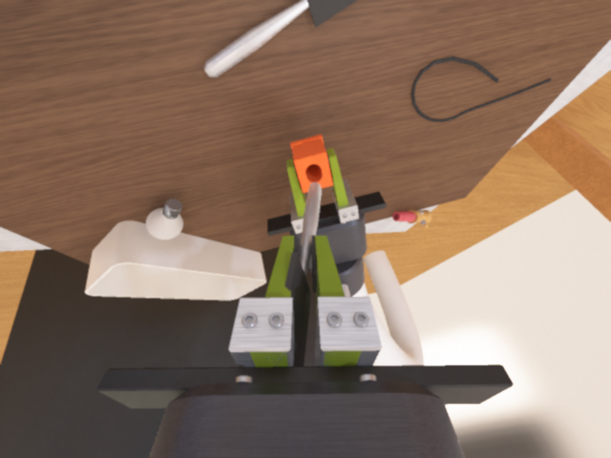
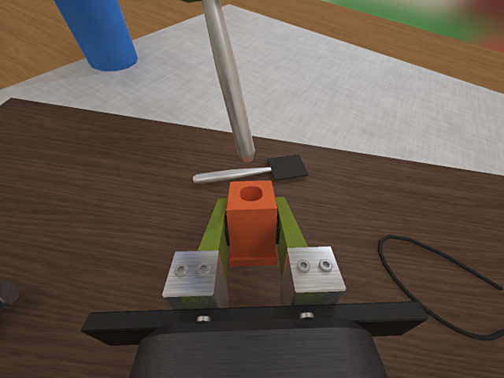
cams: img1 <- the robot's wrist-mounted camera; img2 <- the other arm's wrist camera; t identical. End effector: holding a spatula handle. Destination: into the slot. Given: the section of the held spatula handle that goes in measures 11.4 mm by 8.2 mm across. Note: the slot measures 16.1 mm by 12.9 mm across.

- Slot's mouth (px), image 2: (251, 193)
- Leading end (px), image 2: (248, 159)
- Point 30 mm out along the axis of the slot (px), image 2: (249, 141)
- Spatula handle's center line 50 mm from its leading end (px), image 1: (309, 229)
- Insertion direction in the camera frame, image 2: [0.02, 0.85, 0.52]
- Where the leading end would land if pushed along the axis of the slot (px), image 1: (313, 174)
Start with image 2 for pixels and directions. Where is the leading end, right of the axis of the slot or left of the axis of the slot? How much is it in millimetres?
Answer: Left, 0.9 mm
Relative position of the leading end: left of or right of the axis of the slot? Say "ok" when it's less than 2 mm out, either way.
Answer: ok
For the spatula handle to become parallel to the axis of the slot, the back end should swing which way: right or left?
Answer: Right
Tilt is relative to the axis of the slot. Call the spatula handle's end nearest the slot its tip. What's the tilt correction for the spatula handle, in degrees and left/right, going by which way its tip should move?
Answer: 10.4° left
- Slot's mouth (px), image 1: (314, 173)
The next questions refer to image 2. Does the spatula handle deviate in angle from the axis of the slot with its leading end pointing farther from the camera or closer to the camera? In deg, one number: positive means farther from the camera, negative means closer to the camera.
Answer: +0.4
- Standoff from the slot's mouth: 21.0 mm
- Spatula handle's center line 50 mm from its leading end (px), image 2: (219, 39)
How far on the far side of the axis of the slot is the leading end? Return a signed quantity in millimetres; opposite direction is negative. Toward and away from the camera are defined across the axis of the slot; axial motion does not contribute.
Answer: -0.6
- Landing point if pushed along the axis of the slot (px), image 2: (249, 193)
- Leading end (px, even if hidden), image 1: (315, 186)
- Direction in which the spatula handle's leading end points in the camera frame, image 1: [0.11, -0.63, 0.77]
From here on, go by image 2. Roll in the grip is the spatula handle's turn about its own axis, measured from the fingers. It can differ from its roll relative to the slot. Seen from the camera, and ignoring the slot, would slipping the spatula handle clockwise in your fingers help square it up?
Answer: Yes
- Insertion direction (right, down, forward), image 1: [-0.07, -0.59, 0.80]
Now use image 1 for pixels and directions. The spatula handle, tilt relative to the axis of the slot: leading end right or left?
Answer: Right
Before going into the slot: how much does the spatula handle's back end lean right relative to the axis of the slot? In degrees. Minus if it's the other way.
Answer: -10.4
